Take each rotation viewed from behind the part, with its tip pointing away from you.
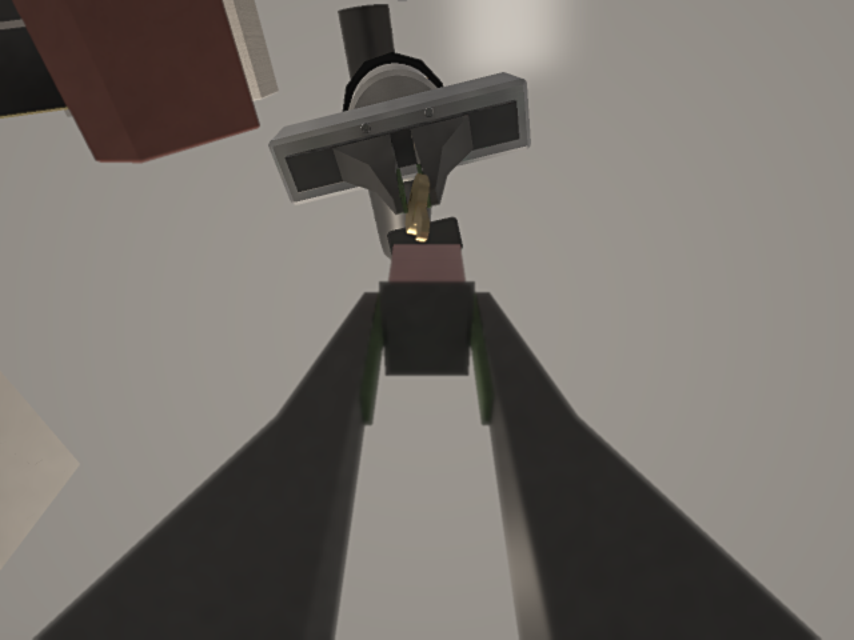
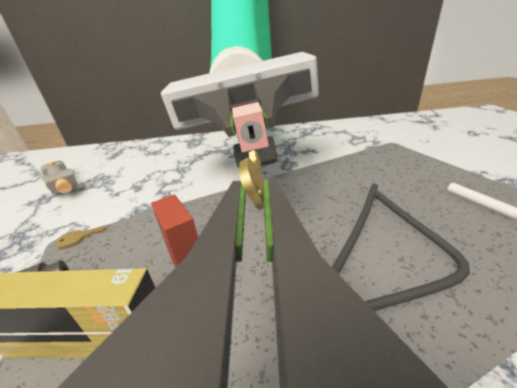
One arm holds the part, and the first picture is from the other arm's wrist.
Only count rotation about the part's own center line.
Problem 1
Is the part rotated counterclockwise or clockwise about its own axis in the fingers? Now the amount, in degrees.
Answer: 27° counterclockwise
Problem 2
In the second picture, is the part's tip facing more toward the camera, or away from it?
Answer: Away
